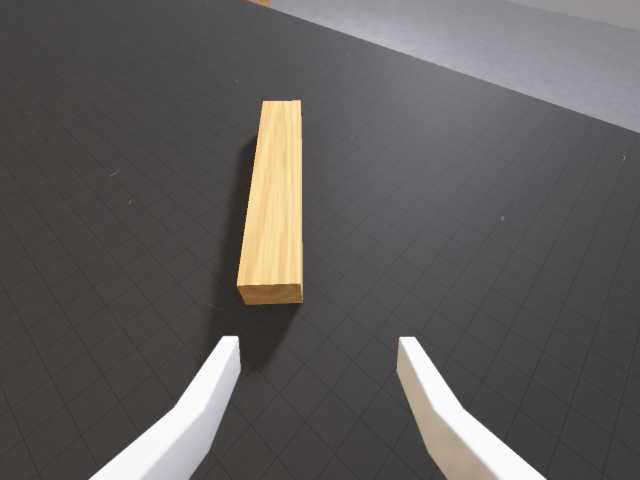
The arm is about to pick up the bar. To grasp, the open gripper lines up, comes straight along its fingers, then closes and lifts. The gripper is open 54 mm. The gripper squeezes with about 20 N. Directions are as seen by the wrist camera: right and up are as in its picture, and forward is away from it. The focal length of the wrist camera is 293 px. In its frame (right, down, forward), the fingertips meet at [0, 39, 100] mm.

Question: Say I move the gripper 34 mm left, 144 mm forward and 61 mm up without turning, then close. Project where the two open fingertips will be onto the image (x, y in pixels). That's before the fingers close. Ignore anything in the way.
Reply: [245, 213] and [310, 213]

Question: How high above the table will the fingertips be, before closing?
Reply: 11 mm

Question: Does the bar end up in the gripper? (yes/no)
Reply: yes

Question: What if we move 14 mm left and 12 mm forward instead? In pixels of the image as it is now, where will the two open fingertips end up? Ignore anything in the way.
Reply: [210, 342] and [352, 342]

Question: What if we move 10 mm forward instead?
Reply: [246, 344] and [390, 344]
